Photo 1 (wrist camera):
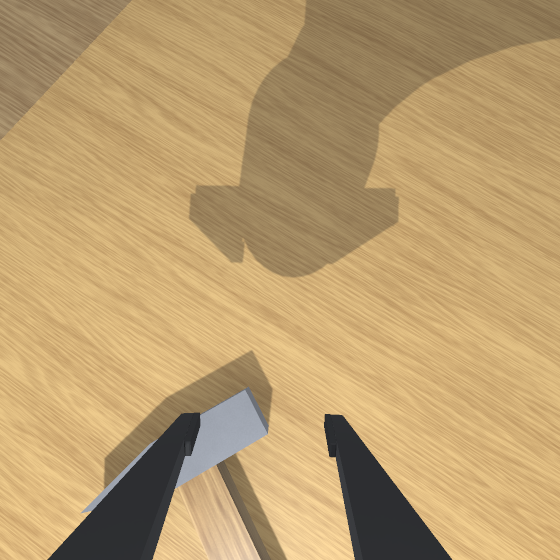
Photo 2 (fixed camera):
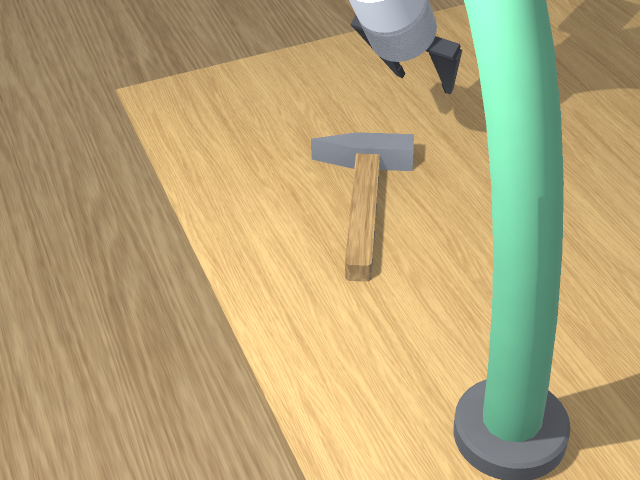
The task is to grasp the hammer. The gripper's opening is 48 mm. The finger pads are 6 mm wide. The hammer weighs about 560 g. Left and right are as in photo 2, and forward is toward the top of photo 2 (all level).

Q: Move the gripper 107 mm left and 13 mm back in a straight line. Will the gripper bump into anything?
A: No.
